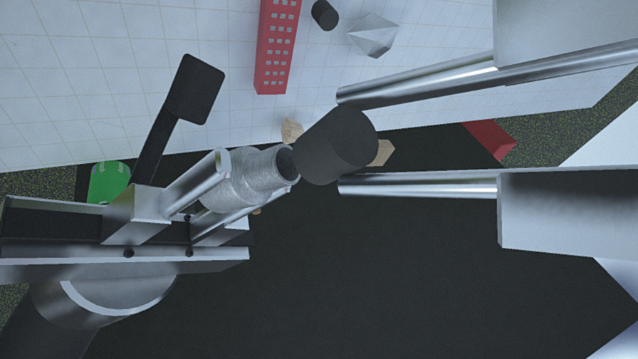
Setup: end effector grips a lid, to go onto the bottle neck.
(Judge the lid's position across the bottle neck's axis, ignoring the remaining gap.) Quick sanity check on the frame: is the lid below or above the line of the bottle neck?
Below
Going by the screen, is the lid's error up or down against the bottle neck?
The error is down on the screen.
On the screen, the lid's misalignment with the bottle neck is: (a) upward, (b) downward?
(b) downward
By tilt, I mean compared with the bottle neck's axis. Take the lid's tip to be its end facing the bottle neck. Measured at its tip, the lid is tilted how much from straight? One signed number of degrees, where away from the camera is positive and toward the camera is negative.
+19°
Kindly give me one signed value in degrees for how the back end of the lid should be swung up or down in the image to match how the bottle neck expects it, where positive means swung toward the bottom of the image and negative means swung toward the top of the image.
+9°
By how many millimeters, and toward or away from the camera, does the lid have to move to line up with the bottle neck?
2.9 mm toward the camera.
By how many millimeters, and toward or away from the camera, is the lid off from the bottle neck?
2.9 mm away from the camera.
